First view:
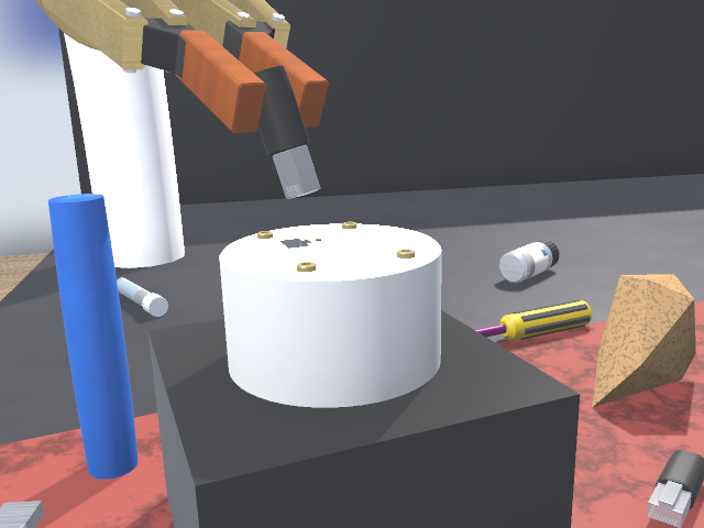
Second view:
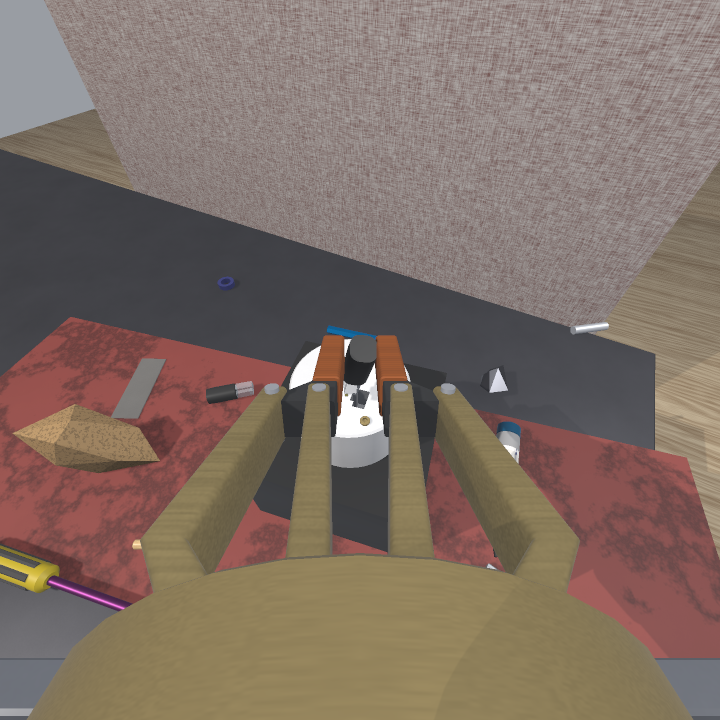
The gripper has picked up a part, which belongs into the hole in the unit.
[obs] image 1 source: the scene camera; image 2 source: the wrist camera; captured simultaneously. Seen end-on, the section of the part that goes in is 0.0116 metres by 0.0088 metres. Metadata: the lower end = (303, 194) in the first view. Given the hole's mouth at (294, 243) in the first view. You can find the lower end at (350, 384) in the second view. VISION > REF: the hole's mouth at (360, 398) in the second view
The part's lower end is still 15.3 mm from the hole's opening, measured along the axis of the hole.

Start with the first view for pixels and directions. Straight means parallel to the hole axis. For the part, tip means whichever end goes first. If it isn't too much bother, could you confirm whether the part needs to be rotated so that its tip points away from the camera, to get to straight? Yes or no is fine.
Yes
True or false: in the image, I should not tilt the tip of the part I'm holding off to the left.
False
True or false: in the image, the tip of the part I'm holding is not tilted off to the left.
True
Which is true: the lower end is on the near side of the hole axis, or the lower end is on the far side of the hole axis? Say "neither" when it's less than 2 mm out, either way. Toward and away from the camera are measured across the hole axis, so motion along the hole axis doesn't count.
far side
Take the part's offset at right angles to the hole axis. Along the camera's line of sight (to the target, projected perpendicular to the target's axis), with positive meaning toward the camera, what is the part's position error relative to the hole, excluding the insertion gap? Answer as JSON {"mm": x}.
{"mm": -4.0}
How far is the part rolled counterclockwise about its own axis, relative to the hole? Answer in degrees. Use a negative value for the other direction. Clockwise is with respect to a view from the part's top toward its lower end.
17
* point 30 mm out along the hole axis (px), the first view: (289, 150)
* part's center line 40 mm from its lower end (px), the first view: (264, 73)
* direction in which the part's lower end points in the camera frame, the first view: [0.30, 0.94, 0.17]
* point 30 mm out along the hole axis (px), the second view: (361, 364)
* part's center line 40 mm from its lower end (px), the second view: (363, 348)
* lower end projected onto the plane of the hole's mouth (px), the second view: (351, 400)
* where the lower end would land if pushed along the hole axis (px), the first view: (305, 239)
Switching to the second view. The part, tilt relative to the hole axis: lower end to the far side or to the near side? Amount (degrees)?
far side, 14 degrees
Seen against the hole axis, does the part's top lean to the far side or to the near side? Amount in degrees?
near side, 14 degrees
